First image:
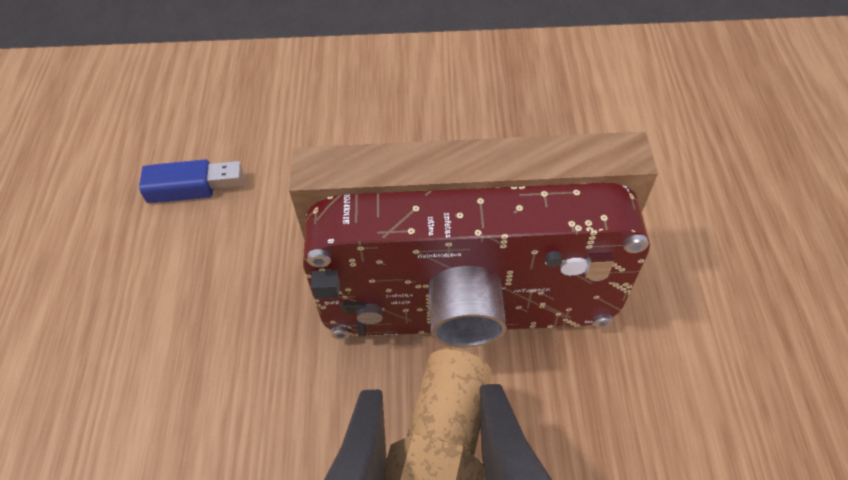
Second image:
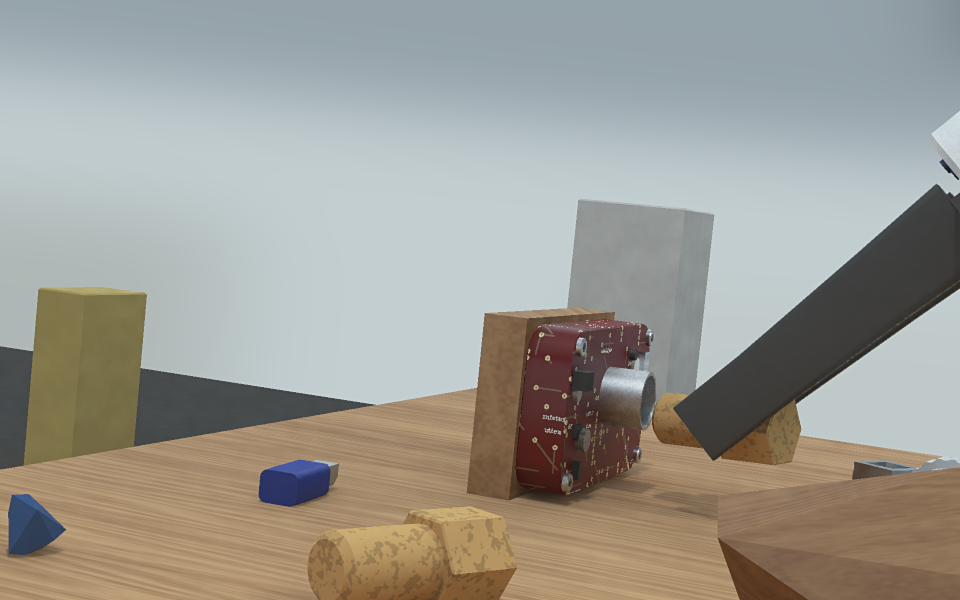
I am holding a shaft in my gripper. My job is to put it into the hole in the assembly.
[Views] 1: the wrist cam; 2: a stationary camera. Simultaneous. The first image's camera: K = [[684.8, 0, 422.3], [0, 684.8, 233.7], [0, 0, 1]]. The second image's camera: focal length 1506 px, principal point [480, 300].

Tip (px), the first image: [461, 360]
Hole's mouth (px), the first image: [468, 331]
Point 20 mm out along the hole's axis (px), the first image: [474, 400]
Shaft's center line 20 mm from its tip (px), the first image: [445, 427]
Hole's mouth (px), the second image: [648, 401]
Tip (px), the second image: [662, 417]
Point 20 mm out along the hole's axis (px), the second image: [703, 409]
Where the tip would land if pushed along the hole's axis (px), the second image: [645, 415]
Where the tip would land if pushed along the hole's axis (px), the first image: [459, 339]
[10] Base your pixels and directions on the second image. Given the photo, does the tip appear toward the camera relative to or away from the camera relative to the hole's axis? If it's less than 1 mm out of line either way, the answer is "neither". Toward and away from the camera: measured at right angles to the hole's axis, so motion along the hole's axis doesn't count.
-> Toward
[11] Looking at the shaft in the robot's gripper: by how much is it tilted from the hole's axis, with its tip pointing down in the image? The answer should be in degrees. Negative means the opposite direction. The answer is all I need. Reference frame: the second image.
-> 2
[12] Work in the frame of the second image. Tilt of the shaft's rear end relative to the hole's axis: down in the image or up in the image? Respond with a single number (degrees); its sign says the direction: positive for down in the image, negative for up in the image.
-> -2
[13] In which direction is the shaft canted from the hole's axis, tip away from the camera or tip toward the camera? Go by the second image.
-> Away
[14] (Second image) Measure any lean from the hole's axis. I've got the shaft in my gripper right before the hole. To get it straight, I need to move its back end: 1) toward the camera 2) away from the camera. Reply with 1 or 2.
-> 2
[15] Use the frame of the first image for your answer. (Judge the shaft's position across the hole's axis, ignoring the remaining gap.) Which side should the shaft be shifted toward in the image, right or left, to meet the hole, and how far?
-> Right, 3 mm
